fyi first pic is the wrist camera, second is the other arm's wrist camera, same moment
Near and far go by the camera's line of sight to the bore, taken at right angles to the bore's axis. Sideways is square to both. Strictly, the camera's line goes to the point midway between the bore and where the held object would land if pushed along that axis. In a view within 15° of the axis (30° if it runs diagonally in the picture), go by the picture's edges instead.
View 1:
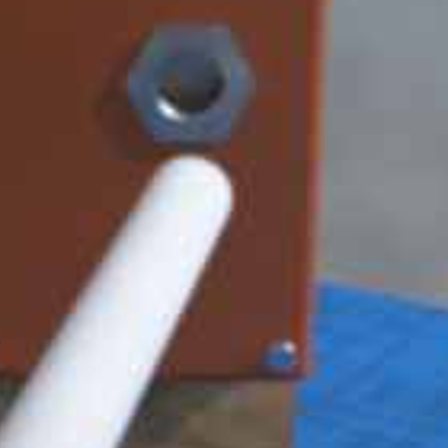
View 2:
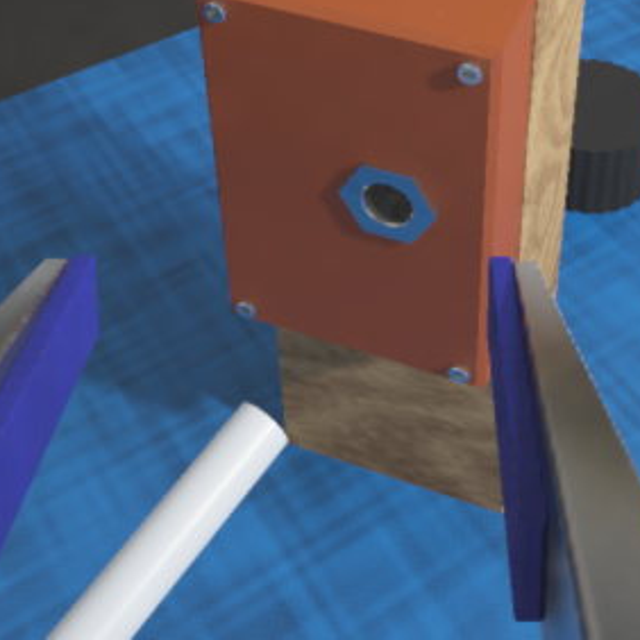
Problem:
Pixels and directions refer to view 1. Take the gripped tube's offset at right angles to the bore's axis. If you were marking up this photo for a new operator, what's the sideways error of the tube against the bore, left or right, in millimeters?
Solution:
Left, 2.4 mm
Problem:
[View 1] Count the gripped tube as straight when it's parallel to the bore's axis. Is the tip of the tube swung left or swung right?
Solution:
It's swung right.
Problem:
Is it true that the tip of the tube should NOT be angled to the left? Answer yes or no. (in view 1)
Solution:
no
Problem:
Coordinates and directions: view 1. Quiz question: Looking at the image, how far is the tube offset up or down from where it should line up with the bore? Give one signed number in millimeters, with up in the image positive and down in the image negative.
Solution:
-4.6 mm
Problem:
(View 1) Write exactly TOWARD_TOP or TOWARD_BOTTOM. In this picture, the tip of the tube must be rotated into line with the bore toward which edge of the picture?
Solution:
TOWARD_BOTTOM
